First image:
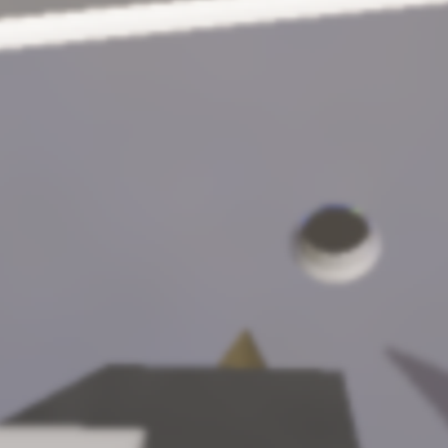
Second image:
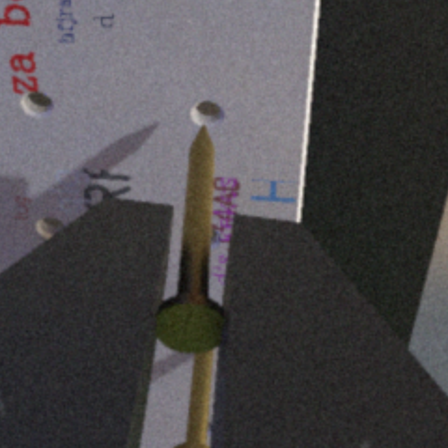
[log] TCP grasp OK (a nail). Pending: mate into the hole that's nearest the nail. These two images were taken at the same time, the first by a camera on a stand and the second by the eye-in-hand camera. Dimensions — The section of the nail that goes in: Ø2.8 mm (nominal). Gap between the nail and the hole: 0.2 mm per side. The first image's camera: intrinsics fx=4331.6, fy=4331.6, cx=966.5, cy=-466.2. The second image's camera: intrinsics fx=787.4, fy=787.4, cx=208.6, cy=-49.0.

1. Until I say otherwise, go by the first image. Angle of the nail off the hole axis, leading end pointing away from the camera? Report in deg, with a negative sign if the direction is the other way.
2
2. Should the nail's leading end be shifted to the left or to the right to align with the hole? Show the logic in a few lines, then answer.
Leading end at [245, 333], hole at [335, 243]
Gap along the axis ≈ 6.7 mm
Pushed straight in, it lands at [250, 252]
Its miss has a component of 85.1 px to the left
Scale that way ≈ 22.01 px/mm
Offset = 85.1 / 22.01 = 3.9 mm
Answer: Right
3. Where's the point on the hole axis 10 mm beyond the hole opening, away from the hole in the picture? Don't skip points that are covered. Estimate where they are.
[332, 365]
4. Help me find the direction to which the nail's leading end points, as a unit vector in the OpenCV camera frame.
[-0.11, -0.35, 0.93]
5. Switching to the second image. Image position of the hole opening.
[207, 114]
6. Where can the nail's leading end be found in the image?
[203, 125]
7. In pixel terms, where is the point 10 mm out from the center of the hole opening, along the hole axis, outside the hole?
[200, 172]
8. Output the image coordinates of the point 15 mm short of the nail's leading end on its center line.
[197, 226]
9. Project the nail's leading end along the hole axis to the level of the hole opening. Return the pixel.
[208, 88]
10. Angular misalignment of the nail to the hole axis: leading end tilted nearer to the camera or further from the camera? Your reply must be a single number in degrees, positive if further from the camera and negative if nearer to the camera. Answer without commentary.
1
